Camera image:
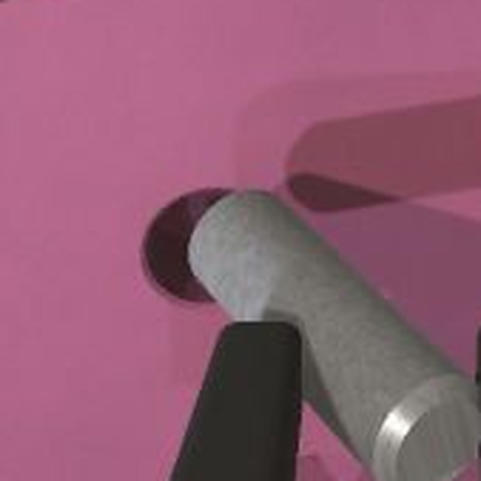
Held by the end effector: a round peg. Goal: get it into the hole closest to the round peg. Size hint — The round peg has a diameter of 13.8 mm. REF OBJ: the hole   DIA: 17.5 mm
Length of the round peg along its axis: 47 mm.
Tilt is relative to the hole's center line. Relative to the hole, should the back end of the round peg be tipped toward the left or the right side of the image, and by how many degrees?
Toward the left side, 21 degrees
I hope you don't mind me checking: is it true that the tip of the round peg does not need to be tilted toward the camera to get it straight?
Yes
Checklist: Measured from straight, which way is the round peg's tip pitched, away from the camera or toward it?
The tip is pitched 3° toward the camera.
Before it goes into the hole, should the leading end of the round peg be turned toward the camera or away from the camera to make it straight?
away
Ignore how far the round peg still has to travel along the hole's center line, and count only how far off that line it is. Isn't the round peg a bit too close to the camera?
Yes
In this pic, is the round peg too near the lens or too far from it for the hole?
Too near
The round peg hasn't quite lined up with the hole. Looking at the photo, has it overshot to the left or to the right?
It has overshot to the right.
